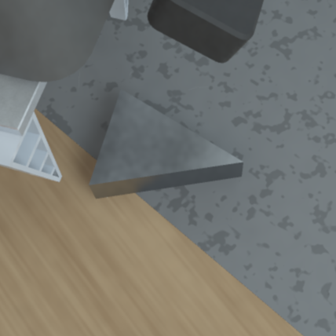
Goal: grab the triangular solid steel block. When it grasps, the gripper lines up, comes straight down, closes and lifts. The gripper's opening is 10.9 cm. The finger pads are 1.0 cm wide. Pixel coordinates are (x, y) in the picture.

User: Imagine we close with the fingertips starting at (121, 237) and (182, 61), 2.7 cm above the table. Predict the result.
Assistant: The fingers miss it, and close on air.
